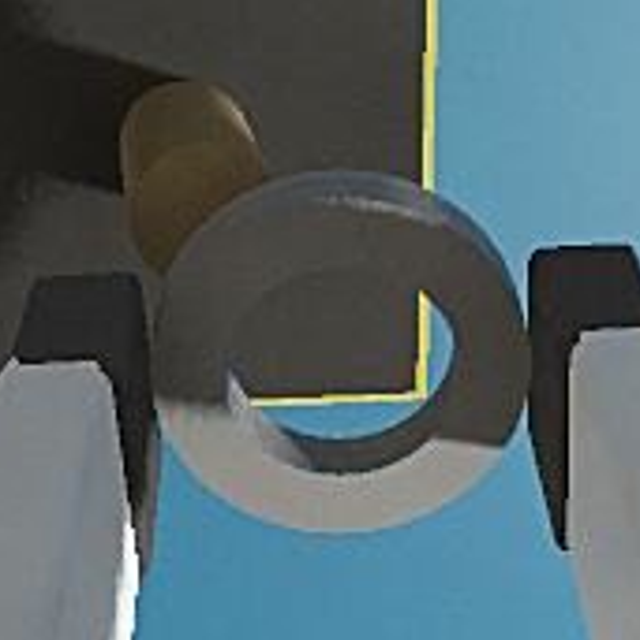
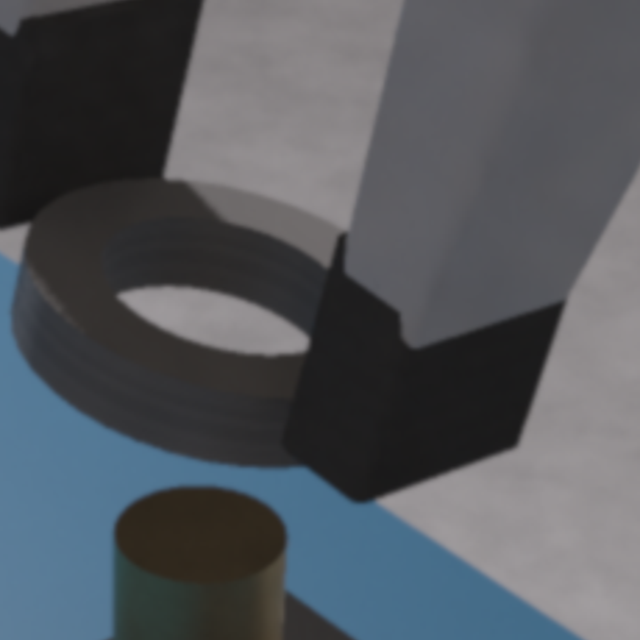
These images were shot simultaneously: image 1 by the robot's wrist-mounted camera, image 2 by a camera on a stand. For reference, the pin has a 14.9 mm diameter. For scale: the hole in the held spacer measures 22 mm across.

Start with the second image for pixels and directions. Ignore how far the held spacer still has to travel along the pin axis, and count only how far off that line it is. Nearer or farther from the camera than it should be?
farther

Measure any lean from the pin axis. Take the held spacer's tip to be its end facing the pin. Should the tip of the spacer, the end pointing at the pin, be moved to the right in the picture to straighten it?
Yes

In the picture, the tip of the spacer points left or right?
left

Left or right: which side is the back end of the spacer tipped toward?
Right
